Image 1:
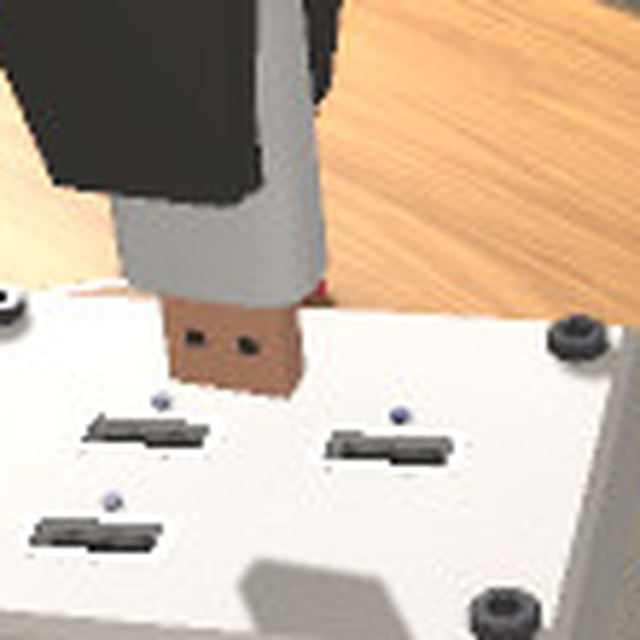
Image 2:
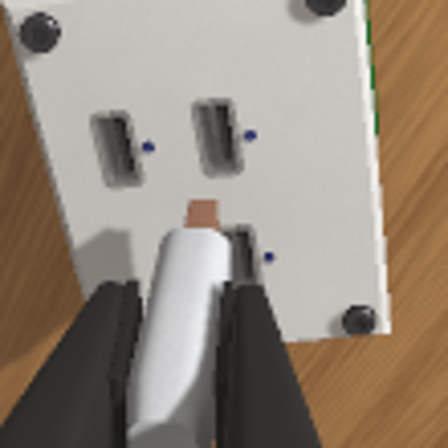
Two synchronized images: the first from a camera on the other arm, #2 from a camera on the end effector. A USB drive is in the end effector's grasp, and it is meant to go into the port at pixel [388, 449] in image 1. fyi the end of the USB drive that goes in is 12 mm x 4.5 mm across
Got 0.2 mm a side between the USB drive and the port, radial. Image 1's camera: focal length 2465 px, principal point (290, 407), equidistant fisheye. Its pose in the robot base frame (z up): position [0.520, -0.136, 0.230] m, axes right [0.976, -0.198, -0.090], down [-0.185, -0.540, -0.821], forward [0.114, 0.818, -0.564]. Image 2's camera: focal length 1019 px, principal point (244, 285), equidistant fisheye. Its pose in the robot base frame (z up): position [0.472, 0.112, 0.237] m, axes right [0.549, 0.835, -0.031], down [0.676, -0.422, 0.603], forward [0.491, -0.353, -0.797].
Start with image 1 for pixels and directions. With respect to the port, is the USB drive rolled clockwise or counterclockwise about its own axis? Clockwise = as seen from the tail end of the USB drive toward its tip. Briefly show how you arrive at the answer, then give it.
Across its tip, its midline runs from (179, 368) to (298, 388)
Matched to the port, that would run from (176, 374) to (301, 382)
So it's rolled about 8° clockwise
Answer: clockwise
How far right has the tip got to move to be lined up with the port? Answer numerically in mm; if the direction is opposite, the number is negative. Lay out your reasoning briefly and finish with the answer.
Tip at (238, 378), port at (388, 449)
Gap along the axis ≈ 9.4 mm
Pushed straight in, it lands at (248, 460)
Its miss has a component of 140.9 px left
Scale that way ≈ 10.56 px/mm
Offset = 140.9 / 10.56 = 13.3 mm
Answer: +13.3
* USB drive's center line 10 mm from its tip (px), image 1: (226, 289)
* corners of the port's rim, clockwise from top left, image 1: (331, 430), (457, 438), (447, 468), (319, 459)
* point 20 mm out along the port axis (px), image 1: (373, 268)
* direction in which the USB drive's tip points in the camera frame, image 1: [0.09, 0.80, 0.60]
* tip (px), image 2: (205, 230)
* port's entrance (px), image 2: (239, 259)
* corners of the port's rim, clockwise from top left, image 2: (220, 231), (248, 229), (258, 286), (231, 289)
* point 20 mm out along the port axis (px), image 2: (235, 334)
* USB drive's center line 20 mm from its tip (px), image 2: (190, 310)
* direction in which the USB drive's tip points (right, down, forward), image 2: [0.07, -0.61, 0.79]
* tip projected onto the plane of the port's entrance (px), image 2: (208, 198)
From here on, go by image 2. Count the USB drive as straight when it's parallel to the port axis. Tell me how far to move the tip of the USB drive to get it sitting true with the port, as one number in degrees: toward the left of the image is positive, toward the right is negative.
2°
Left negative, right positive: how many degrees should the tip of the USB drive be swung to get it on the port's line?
-2°
